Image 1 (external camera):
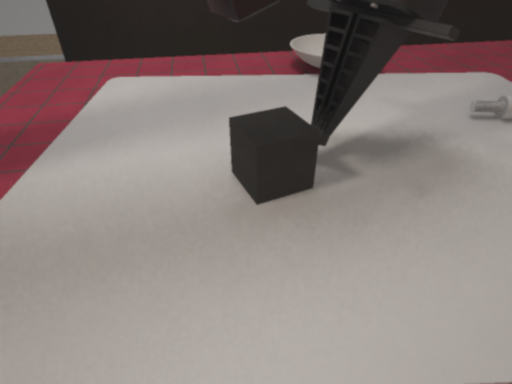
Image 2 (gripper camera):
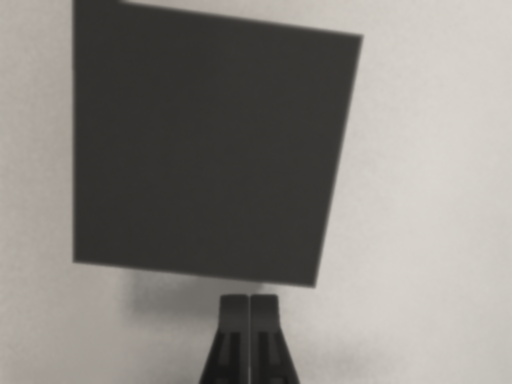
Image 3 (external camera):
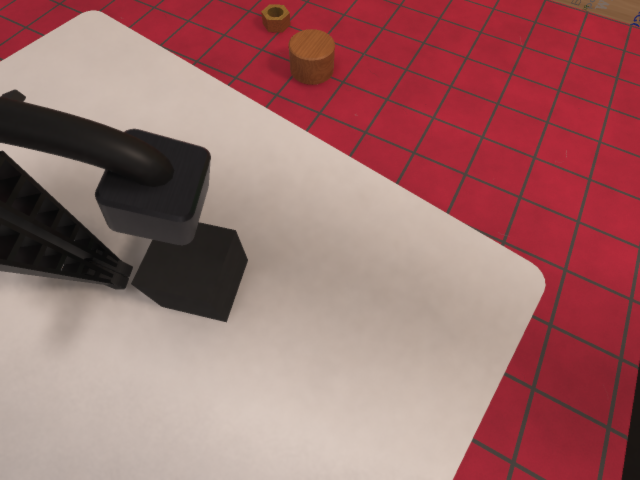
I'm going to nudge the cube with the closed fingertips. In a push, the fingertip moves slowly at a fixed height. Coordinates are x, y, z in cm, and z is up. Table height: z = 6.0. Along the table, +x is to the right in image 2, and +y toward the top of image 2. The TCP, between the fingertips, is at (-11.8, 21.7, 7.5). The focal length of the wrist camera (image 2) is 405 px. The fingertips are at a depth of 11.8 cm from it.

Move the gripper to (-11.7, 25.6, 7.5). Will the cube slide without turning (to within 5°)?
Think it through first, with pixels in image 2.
The push goes from (249, 303) to (252, 172).
In image 2, it goes mostly up.
The center of mass is at (217, 136). Projected to the push's height, it's at (219, 131).
The push's line passes right of the center of mass.
Pushing up, right of the center of mass, turns it counterclockwise.
Answer: No.

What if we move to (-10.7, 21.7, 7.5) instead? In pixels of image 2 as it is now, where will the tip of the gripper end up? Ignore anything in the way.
(288, 302)
